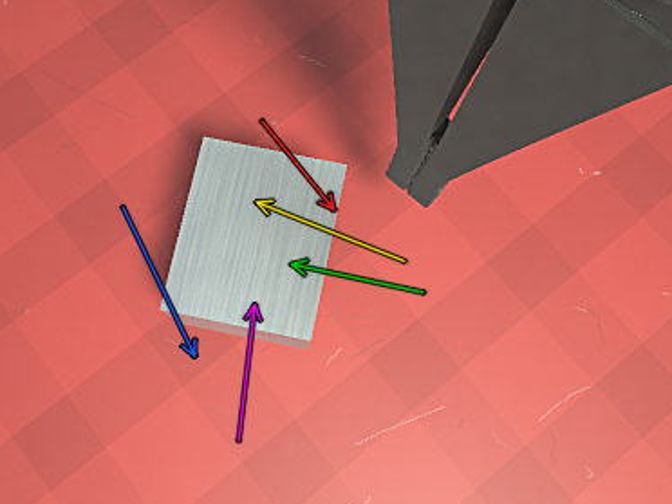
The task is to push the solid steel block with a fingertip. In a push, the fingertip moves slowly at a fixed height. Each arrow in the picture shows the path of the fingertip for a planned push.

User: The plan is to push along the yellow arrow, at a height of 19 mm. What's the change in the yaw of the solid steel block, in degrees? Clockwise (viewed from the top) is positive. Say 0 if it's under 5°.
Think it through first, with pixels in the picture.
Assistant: The push goes from (404, 261) to (257, 202).
In the picture, it goes mostly left.
The center of mass is at (258, 249).
The push's line passes above the center of mass.
Pushing left, above the center of mass, turns it counterclockwise.
Answer: -43
